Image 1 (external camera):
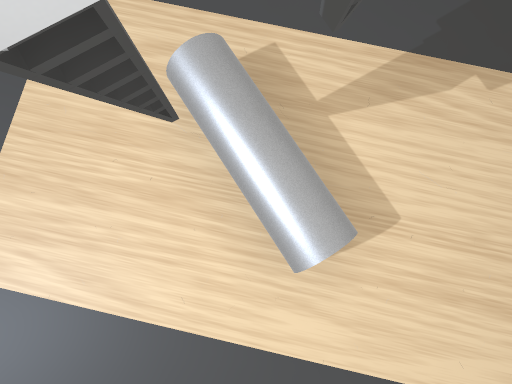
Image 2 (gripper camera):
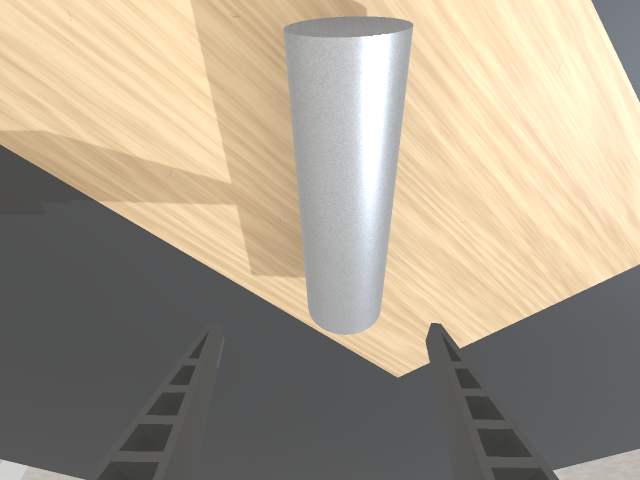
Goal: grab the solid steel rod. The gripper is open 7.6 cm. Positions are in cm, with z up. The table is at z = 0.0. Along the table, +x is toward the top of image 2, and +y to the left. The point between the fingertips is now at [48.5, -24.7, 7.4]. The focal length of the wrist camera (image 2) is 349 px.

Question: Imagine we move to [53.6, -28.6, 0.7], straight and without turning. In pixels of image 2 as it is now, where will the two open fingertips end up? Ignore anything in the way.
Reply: [327, 126] and [506, 126]

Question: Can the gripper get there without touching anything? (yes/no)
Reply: no
